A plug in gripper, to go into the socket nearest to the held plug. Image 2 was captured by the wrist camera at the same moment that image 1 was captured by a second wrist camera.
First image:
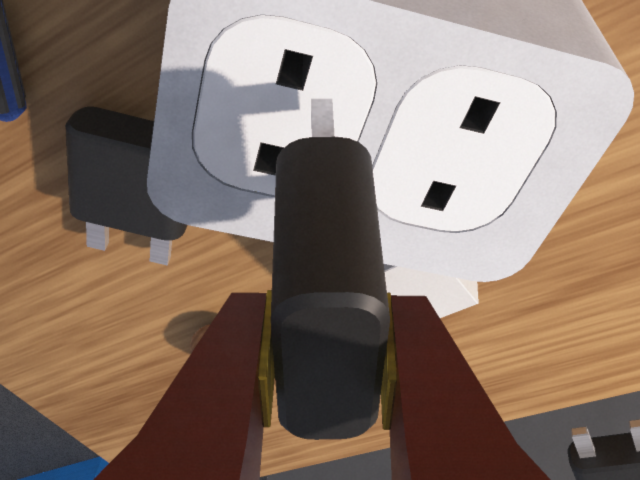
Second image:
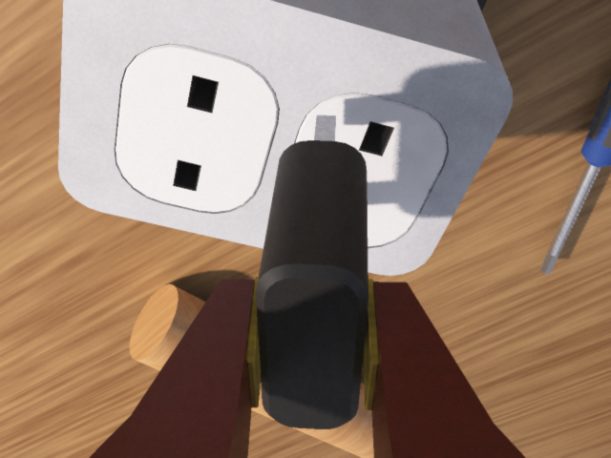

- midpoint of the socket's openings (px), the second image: (360, 178)
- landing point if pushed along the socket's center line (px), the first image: (321, 140)
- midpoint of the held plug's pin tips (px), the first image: (321, 156)
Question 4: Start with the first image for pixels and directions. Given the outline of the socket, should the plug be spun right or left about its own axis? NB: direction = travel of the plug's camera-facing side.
right
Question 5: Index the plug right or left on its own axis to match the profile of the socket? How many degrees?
right, 15.1 degrees
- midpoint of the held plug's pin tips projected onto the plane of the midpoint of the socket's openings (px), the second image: (325, 157)
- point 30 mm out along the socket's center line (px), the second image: (363, 270)
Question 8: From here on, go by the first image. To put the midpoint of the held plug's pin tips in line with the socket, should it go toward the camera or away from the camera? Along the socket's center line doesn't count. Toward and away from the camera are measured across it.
toward
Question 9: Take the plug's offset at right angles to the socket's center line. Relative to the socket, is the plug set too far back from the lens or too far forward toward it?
Too far back from the lens, 5 mm.
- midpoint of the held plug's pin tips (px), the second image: (324, 171)
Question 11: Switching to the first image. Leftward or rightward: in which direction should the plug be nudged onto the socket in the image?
Leftward
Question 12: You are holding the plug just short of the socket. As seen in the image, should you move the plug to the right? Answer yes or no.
No
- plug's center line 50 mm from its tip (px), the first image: (328, 366)
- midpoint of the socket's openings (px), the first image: (281, 117)
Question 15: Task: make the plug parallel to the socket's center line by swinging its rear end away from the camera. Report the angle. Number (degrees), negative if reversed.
-2.1
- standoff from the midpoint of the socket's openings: 6 mm
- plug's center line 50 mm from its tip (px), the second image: (311, 349)
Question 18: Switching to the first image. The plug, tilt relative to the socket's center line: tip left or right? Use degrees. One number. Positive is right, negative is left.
-1.6
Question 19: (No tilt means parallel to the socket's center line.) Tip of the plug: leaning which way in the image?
Left
